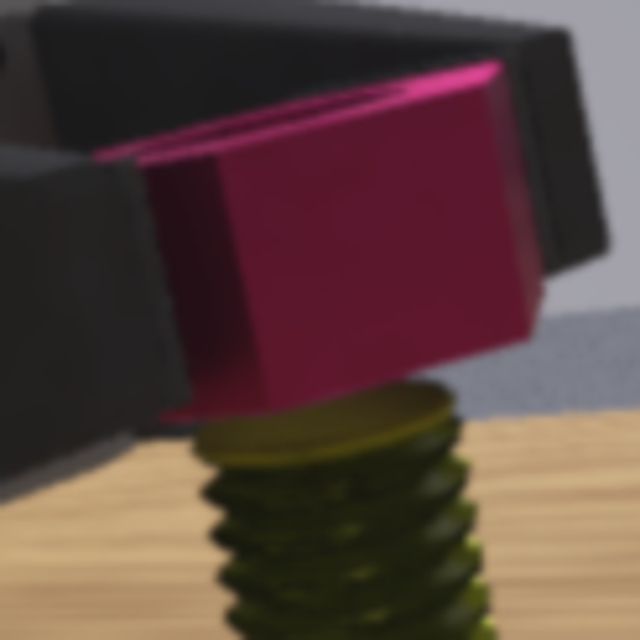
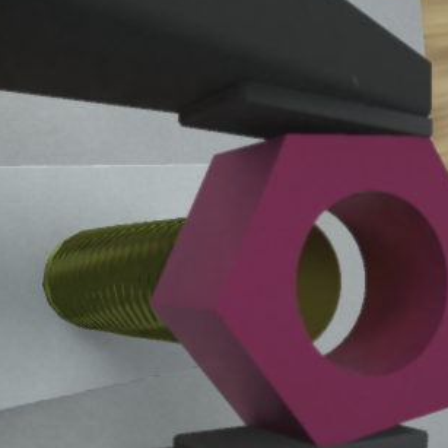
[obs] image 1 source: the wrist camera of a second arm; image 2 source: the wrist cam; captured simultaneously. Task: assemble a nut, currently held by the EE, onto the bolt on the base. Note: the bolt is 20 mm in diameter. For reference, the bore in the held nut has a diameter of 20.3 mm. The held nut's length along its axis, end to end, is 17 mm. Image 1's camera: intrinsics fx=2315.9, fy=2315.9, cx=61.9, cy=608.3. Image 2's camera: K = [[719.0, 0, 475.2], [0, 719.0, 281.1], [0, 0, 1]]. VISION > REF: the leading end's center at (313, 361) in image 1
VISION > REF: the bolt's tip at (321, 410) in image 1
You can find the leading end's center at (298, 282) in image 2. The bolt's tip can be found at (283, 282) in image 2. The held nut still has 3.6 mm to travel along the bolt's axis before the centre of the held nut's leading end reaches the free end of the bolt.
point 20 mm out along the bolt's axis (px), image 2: (380, 284)
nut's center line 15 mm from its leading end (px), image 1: (269, 151)
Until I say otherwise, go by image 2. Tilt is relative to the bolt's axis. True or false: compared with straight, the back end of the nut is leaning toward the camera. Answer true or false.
true
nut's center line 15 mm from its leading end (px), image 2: (368, 283)
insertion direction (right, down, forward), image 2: [-0.72, -0.01, 0.69]
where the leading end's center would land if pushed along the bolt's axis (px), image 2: (283, 282)
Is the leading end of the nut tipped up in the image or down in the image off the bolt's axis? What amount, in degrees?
0°
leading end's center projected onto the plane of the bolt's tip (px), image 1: (322, 410)
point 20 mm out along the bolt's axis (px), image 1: (271, 130)
